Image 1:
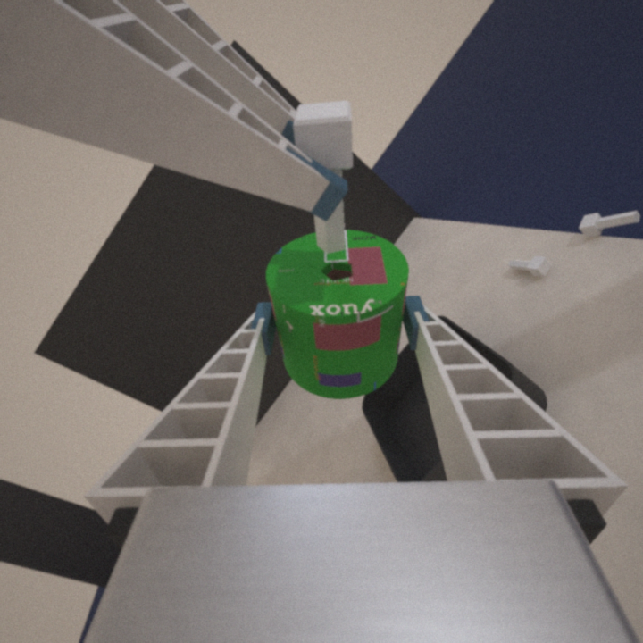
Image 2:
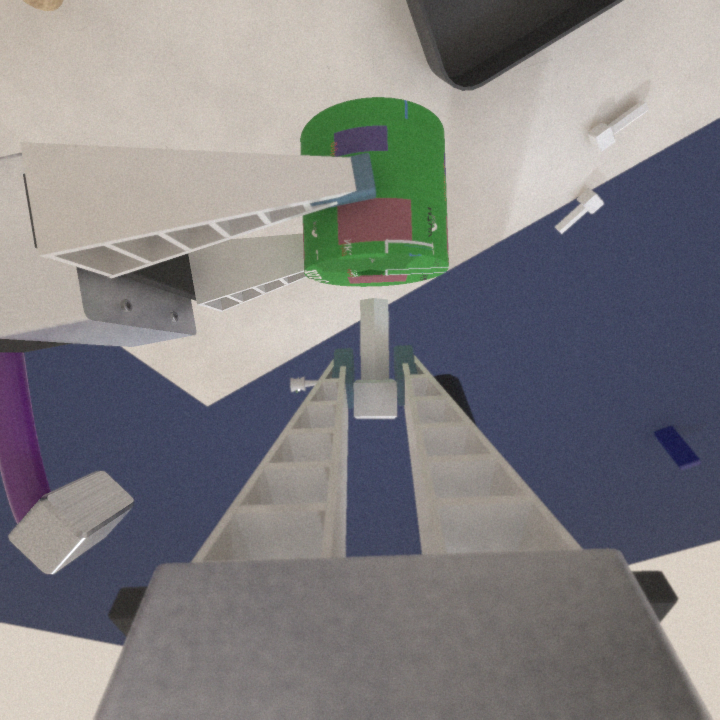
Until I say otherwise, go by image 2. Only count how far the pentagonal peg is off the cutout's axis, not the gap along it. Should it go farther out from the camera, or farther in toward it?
Farther out from the camera, 1.8 mm.

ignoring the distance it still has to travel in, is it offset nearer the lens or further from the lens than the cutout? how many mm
nearer the lens, 1.8 mm

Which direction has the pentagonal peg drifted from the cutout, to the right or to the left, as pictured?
It has drifted to the right.

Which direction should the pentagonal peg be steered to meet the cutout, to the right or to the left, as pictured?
It should be steered to the left.

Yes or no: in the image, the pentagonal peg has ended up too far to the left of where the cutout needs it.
No
